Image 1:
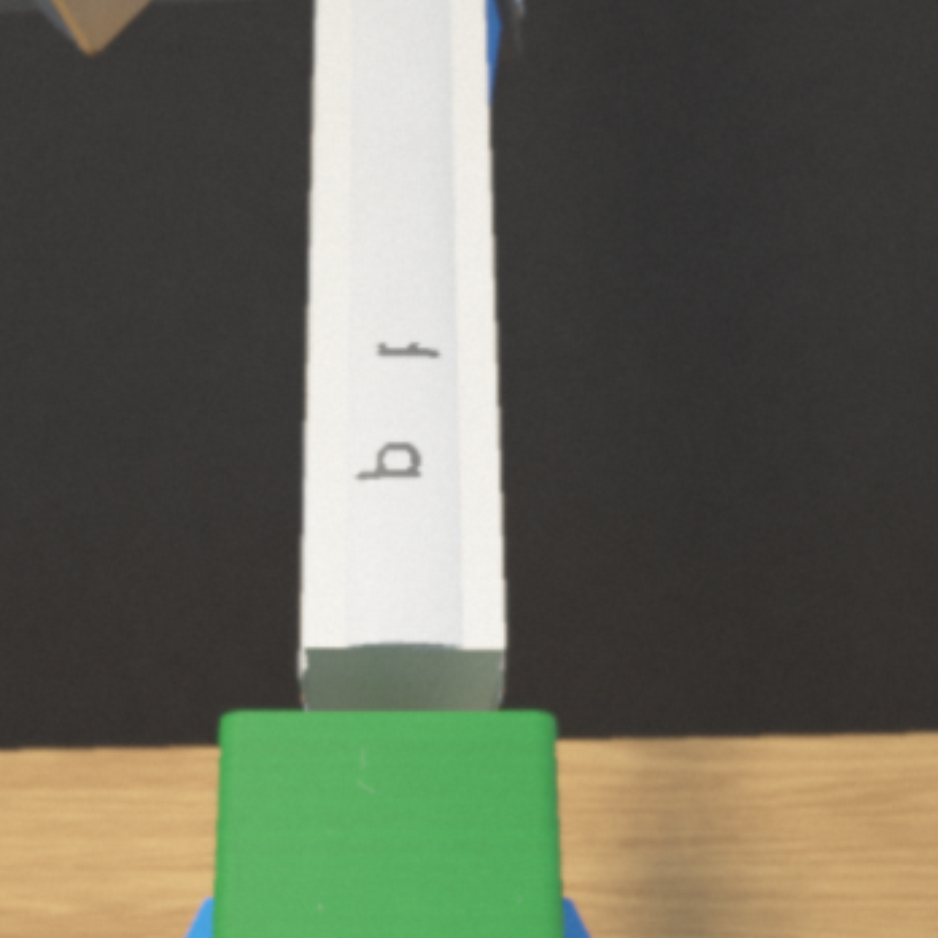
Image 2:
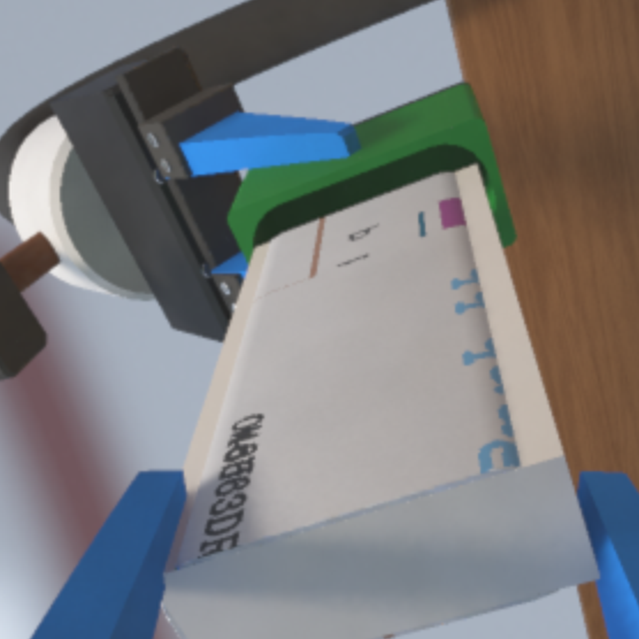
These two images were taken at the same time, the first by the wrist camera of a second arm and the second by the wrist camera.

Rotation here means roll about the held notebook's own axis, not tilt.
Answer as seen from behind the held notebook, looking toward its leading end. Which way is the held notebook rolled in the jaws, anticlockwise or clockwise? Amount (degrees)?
anticlockwise, 20.6°

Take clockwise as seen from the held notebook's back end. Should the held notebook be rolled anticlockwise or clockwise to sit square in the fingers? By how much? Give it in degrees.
clockwise, 20.6°

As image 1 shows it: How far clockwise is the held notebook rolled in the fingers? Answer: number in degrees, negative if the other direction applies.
+20.6
